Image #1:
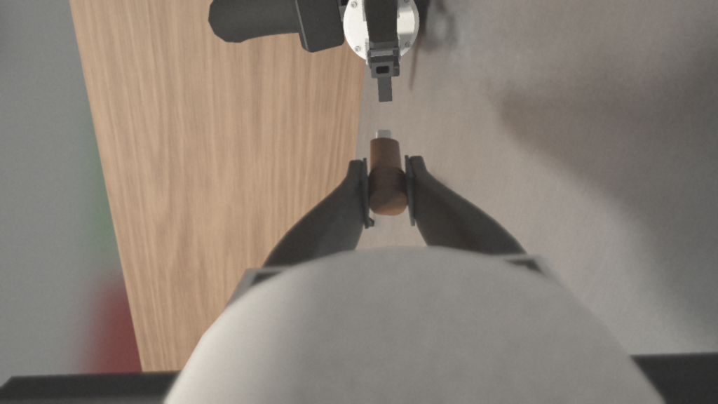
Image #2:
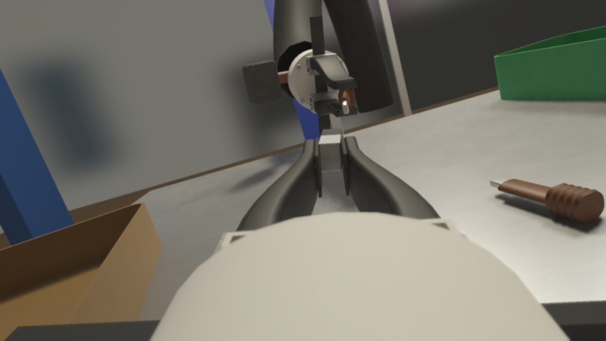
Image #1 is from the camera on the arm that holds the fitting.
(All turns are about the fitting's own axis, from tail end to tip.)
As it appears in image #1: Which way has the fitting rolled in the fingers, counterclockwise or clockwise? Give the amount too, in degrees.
clockwise, 9 degrees

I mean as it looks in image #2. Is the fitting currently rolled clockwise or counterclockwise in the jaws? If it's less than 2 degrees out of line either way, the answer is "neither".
counterclockwise

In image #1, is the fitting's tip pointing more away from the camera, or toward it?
away

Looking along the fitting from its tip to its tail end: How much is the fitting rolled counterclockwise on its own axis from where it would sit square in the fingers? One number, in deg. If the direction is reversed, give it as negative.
9

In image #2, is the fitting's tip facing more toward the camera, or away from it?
toward
